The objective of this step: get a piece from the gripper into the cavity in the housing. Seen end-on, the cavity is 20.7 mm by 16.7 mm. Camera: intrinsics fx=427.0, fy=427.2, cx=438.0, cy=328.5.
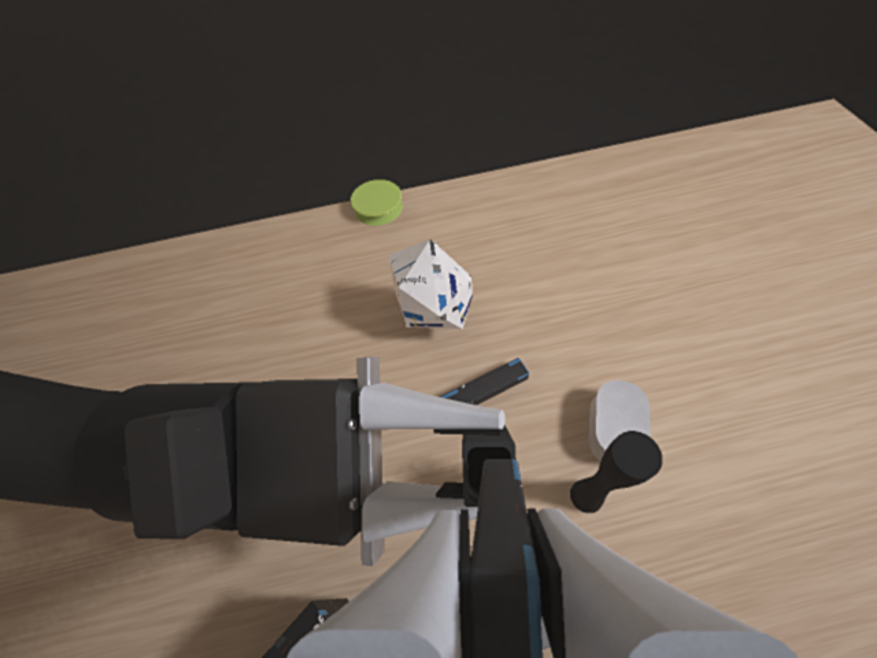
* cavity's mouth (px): (489, 474)
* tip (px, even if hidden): (501, 481)
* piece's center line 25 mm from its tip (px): (502, 505)
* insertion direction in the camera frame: [0.07, 0.06, 1.00]
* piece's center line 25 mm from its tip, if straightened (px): (508, 506)
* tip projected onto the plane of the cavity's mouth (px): (500, 476)
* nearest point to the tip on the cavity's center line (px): (490, 479)
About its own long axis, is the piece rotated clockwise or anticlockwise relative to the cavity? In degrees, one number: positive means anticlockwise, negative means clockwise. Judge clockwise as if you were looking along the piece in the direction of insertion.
0
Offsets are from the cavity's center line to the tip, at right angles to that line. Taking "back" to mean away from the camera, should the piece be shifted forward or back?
forward
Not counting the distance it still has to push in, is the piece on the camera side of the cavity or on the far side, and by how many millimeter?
On the far side, 1 mm.
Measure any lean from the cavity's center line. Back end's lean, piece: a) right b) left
b
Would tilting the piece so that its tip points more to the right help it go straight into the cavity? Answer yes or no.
no
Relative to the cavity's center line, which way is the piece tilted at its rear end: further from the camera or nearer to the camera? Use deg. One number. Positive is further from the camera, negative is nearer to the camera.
-1
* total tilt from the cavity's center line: 4 degrees
